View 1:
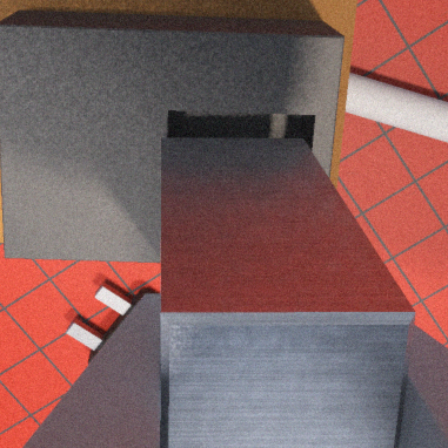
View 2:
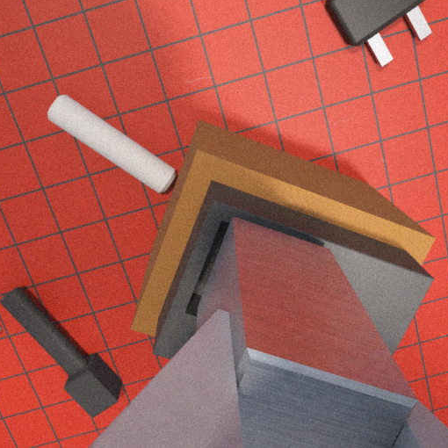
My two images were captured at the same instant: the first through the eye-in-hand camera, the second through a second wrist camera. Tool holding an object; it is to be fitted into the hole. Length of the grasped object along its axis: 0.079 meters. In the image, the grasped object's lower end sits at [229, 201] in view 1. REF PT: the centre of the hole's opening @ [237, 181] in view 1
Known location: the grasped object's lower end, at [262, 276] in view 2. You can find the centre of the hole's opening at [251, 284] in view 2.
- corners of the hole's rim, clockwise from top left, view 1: [168, 110], [315, 115], [302, 248], [163, 244]
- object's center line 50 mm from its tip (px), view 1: [255, 310]
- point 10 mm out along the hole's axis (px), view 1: [240, 196]
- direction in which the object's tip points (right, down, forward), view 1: [-0.02, -0.29, 0.96]
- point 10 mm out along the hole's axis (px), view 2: [254, 297]
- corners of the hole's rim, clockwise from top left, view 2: [221, 220], [320, 255], [279, 343], [184, 312]
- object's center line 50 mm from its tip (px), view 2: [280, 362]
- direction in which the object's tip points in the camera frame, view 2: [-0.02, -0.29, 0.96]
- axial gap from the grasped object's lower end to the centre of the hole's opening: 2 mm
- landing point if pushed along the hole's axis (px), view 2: [261, 274]
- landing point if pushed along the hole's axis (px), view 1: [229, 198]
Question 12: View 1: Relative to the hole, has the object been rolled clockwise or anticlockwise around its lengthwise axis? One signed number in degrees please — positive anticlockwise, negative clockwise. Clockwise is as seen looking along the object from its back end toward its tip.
1
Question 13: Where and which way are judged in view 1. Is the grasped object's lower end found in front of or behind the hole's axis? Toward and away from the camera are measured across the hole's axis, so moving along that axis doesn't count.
behind
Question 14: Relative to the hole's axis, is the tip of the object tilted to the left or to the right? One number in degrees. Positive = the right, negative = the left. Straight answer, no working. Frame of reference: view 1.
-1
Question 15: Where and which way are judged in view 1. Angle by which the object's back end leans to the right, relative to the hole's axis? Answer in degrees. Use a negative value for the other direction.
1
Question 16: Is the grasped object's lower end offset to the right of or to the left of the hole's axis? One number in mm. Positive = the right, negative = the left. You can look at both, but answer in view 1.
-3
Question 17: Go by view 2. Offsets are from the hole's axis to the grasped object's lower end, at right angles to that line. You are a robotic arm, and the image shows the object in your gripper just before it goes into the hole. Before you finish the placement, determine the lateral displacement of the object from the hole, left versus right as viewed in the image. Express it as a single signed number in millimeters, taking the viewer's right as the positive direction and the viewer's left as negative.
+4 mm
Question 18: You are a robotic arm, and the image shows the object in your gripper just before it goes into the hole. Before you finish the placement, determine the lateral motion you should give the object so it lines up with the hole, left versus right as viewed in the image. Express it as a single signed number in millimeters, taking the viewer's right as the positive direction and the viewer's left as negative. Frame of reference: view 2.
-4 mm
